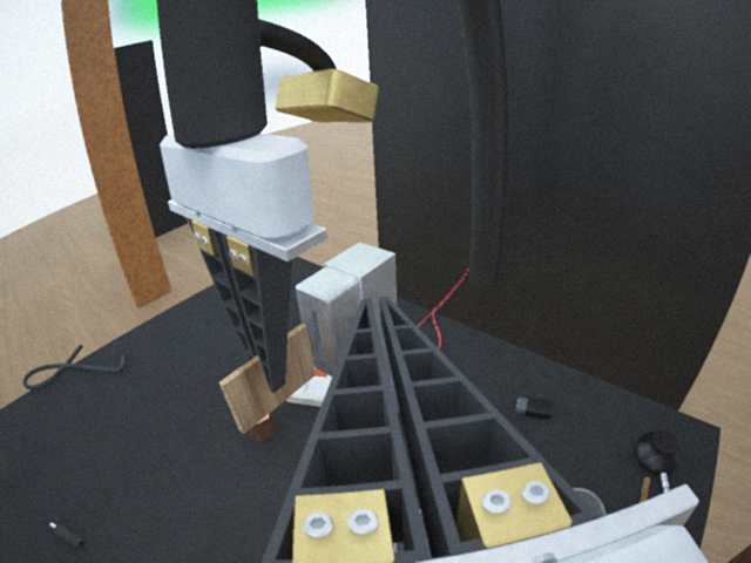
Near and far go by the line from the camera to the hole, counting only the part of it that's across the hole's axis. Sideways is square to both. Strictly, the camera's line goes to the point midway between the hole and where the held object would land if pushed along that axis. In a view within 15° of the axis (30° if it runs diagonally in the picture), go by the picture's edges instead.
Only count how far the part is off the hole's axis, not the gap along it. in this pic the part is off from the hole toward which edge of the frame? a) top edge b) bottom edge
b
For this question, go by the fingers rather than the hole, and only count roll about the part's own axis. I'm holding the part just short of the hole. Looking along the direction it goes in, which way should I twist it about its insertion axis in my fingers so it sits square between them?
Clockwise
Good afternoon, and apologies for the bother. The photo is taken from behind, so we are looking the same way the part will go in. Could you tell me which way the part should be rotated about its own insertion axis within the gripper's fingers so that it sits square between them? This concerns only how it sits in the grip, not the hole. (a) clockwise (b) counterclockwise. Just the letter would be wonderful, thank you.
a
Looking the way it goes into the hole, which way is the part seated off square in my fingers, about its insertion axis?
Counterclockwise
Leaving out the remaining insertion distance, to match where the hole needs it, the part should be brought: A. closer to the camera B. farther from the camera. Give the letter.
A
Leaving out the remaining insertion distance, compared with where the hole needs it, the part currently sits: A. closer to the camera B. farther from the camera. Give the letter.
B
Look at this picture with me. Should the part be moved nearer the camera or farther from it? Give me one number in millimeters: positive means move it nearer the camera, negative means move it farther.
+5 mm
